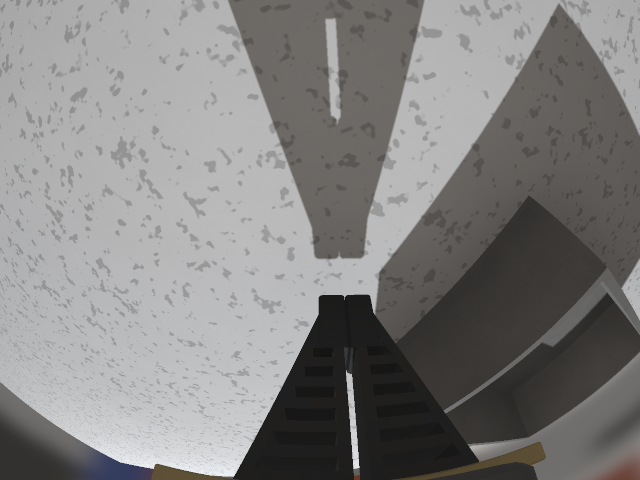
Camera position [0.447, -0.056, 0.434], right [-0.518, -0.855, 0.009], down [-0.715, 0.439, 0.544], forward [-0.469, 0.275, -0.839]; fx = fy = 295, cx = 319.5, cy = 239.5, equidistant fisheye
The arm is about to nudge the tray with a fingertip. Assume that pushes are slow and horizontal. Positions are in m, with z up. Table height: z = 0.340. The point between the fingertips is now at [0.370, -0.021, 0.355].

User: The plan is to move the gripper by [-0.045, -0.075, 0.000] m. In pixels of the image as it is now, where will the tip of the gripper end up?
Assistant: [526, 297]

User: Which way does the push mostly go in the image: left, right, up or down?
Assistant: right

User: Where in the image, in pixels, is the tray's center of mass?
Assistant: [532, 353]

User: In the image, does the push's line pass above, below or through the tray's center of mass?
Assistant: Above it

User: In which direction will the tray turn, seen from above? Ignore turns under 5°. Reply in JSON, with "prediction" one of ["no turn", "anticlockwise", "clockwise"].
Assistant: {"prediction": "clockwise"}
